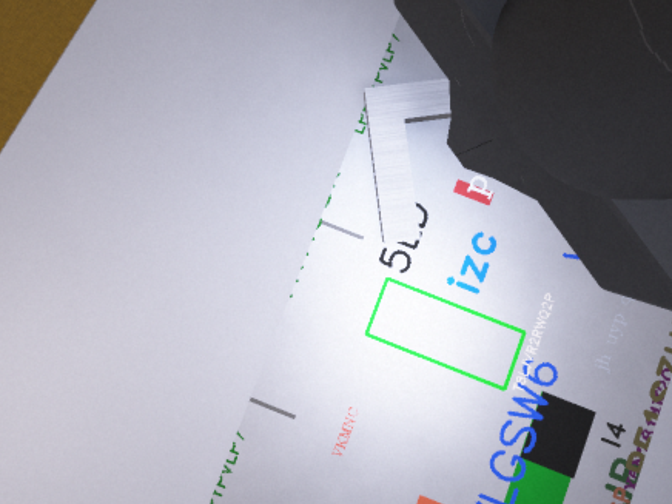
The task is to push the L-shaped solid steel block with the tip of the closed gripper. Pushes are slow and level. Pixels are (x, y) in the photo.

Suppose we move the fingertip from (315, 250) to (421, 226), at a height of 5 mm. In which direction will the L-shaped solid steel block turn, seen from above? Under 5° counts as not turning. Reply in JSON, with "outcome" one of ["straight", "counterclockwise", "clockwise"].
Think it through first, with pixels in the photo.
In the photo, it goes mostly right.
The center of mass is at (419, 135).
The push's line passes below the center of mass.
Pushing right, below the center of mass, turns it counterclockwise.
Answer: {"outcome": "counterclockwise"}
